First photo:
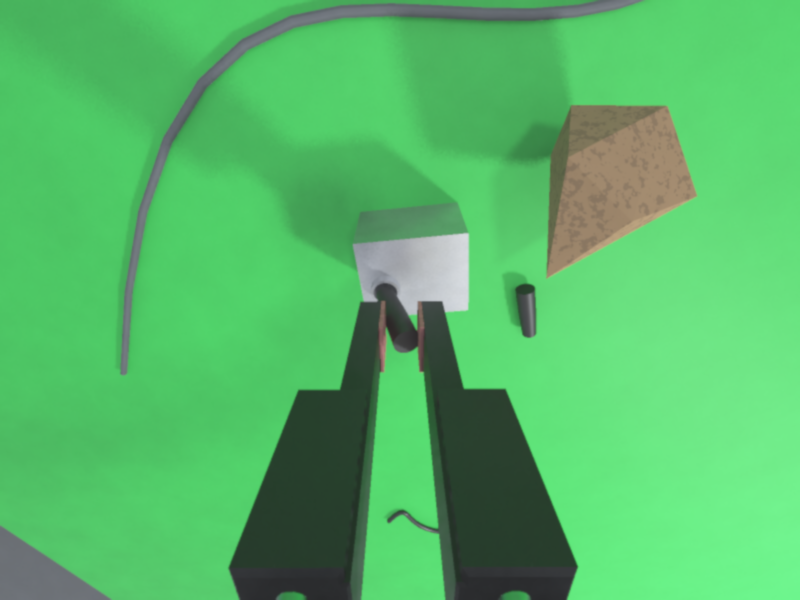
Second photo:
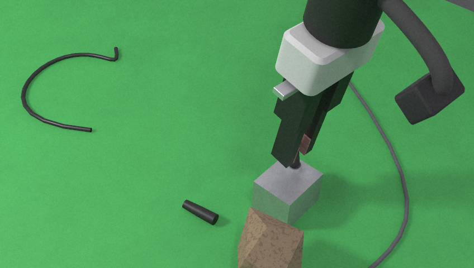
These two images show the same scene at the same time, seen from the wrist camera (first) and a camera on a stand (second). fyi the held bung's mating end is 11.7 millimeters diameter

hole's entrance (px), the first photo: [385, 293]
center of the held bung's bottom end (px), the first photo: [385, 294]
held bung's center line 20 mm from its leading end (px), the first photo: [395, 317]
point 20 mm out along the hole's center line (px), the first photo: [384, 316]
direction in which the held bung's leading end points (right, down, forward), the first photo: [-0.27, -0.55, 0.79]
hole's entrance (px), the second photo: [295, 164]
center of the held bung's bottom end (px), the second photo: [295, 163]
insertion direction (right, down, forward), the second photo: [-0.01, 0.72, 0.70]
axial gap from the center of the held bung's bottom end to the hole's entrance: 1 mm
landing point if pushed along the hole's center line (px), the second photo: [295, 164]
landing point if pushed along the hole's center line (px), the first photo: [385, 293]

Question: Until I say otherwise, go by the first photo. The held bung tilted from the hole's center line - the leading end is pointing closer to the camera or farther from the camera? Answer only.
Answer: farther

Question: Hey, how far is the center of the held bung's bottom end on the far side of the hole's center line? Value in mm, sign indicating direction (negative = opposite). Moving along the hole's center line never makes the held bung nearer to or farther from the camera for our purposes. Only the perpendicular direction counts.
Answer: 0

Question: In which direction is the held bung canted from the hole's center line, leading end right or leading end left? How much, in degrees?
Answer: 16° left

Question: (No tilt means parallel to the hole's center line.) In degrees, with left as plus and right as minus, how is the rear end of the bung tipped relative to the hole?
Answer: -16°
